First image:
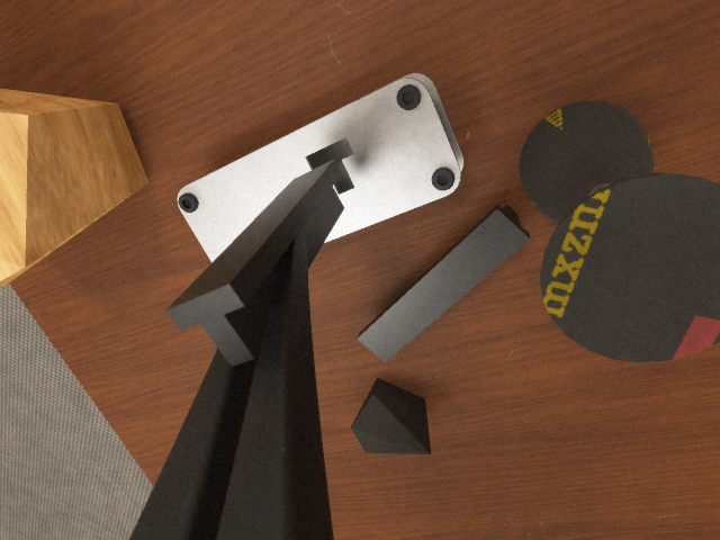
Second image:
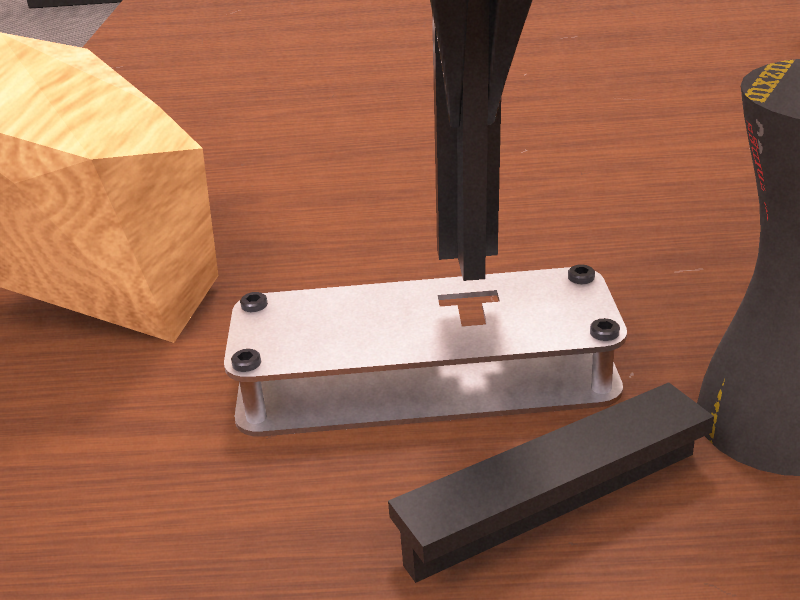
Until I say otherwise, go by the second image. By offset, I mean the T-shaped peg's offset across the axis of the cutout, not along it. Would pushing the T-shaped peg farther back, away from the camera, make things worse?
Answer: No

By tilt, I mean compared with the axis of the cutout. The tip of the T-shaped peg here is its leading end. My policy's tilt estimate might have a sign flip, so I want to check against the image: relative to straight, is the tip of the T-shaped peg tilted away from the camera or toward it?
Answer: The tip is tilted away from the camera.

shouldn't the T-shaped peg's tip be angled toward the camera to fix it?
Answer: yes

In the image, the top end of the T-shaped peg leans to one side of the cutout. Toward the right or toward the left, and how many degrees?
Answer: Toward the right, 1.5°

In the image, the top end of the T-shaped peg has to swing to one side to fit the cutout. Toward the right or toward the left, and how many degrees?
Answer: Toward the left, 1.5°

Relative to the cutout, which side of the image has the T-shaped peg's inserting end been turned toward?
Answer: Left
